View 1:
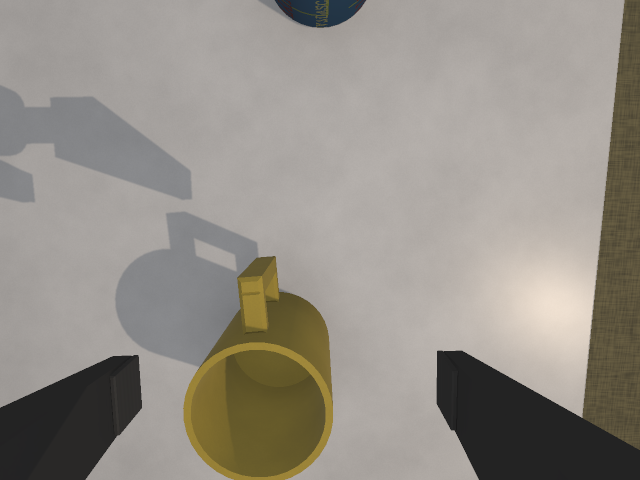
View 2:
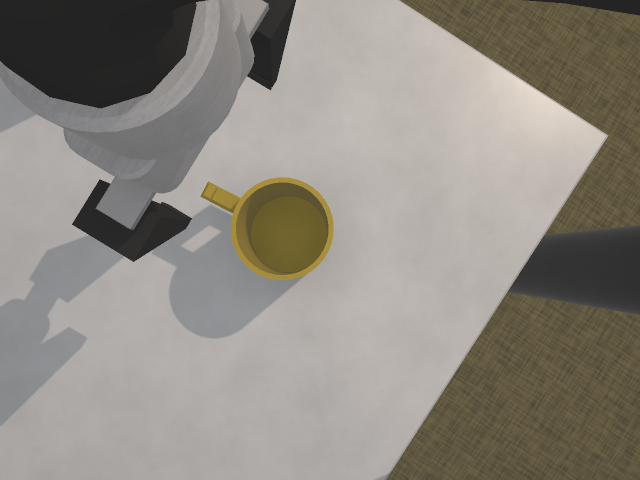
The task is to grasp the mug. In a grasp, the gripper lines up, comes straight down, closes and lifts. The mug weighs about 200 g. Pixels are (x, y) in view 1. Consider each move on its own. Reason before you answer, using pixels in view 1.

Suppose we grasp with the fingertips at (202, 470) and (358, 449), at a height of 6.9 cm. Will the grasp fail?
Way in: clear.
The fingers overlap it by 2.7 cm from their tips.
They meet a corner or a slope.
That's too steep for friction to hold.
Answer: Yes

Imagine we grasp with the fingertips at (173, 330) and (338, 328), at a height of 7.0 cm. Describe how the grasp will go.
Way in: clear.
The fingers overlap it by 2.6 cm from their tips.
Width at the pads: 4.7 cm
Once gripped, the pads press on it head-on.
Weight: about 200 g
Center of mass: (270, 356), 2.4 cm horizontally from the middle of where it's gripped
The pads can hold that.
Answer: It's held firmly, and lifts cleanly.
